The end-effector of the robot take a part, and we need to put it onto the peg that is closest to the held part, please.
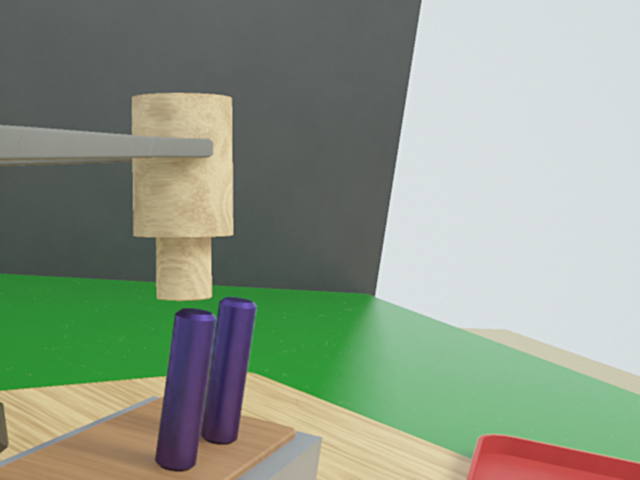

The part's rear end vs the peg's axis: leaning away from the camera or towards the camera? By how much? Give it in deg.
Away, 4°
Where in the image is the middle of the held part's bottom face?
(184, 297)
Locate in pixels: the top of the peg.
(196, 311)
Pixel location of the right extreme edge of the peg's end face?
(212, 313)
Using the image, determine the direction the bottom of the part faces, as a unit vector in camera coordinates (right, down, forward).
[0.01, 1.00, 0.04]
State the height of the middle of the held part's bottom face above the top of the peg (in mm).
4.3 mm
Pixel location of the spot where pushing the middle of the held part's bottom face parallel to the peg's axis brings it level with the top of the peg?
(182, 308)
